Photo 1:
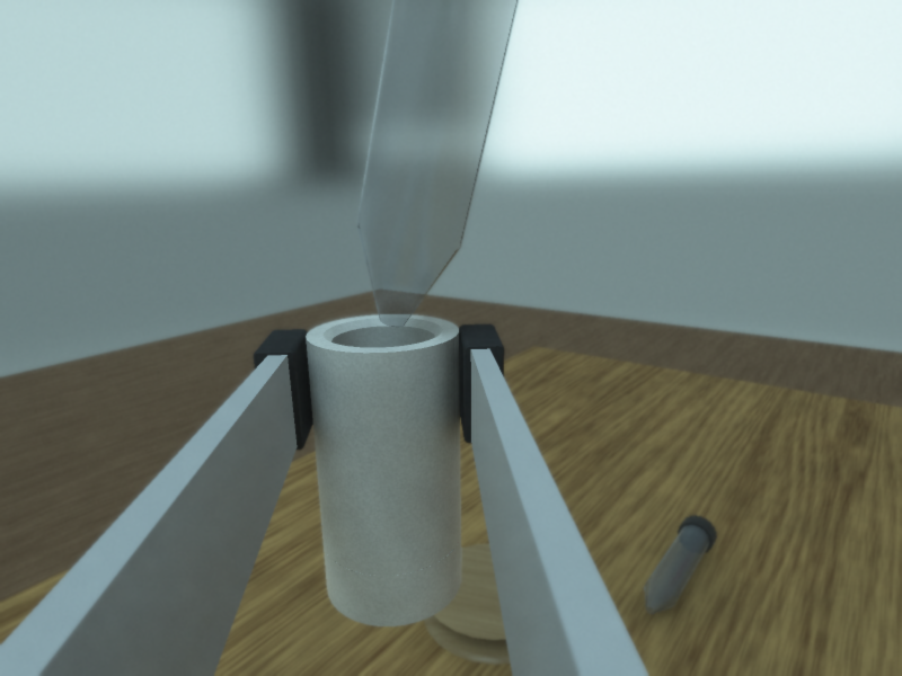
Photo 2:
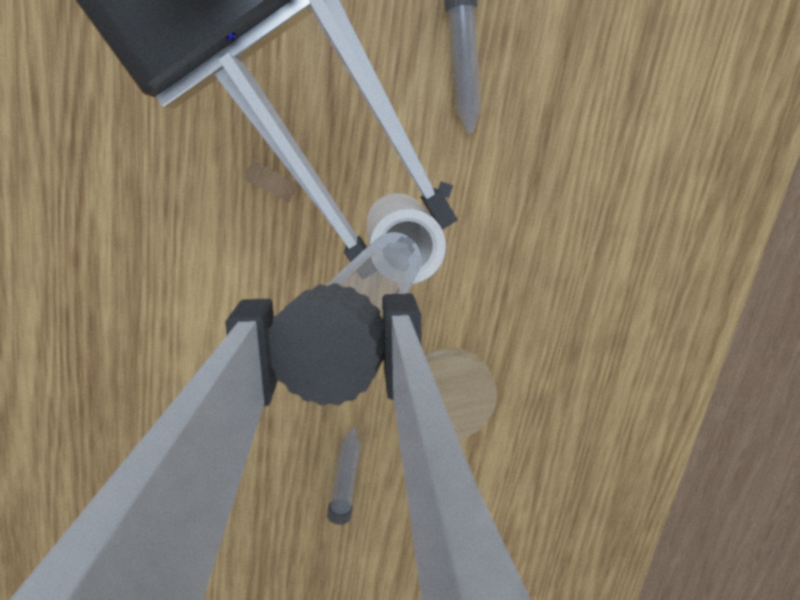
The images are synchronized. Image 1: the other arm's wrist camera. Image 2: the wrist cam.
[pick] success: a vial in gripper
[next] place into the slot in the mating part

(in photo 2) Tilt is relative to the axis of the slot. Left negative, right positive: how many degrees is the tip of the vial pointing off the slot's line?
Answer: 15.0°
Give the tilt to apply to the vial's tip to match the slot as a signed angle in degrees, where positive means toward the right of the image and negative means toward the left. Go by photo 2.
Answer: -15.0°
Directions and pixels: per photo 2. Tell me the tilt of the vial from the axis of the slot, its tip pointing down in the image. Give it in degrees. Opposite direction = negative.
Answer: -0.7
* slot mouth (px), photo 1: (383, 331)
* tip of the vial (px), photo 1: (392, 321)
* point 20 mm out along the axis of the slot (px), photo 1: (380, 255)
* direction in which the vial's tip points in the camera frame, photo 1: [-0.22, 0.90, 0.37]
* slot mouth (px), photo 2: (407, 247)
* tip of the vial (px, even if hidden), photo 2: (402, 248)
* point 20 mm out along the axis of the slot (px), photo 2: (411, 256)
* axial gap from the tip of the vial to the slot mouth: 2.8 mm
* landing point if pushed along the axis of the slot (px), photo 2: (402, 247)
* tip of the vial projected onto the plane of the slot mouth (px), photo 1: (392, 332)
